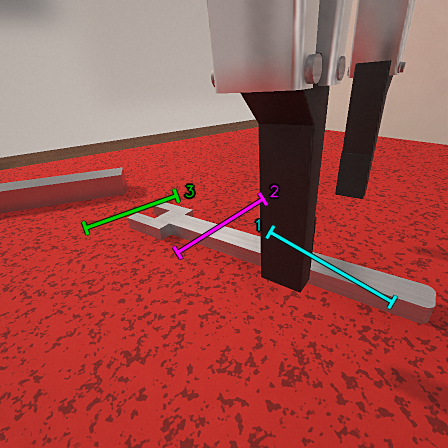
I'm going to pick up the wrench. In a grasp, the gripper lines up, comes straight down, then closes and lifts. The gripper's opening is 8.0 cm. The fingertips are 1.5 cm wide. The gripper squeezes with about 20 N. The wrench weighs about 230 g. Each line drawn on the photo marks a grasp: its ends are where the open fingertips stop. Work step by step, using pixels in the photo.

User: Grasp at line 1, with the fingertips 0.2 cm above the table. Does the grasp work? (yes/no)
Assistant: Open fingertips: [270, 232] and [392, 302]
Way in: a finger hits the wrench at [389, 296].
Answer: no
